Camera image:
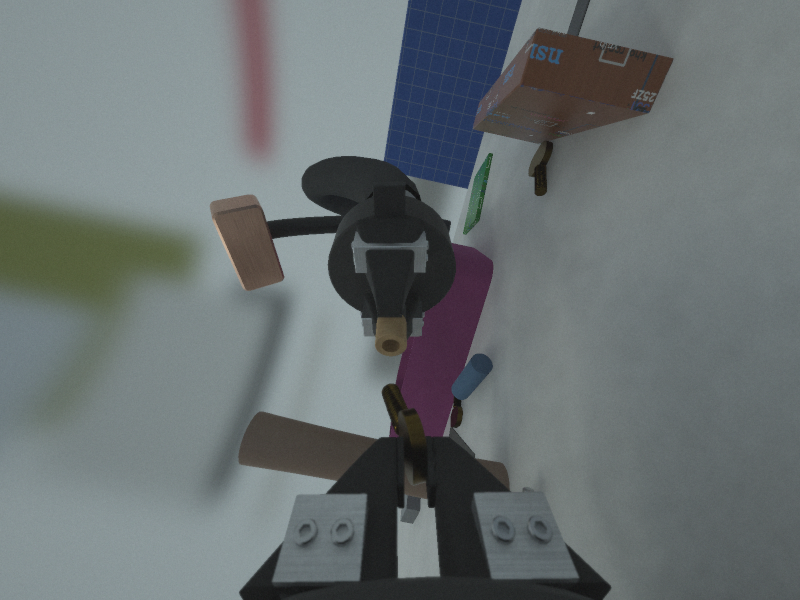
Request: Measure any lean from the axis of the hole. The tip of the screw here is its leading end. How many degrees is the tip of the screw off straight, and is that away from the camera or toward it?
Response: 18.2°, away from the camera
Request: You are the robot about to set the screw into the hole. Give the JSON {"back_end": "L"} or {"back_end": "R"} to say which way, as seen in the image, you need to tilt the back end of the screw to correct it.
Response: {"back_end": "L"}
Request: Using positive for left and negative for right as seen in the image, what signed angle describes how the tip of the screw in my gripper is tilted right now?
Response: 14.7°
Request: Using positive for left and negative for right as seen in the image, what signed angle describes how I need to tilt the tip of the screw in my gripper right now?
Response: -14.7°
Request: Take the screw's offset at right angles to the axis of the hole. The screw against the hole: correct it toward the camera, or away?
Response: toward the camera
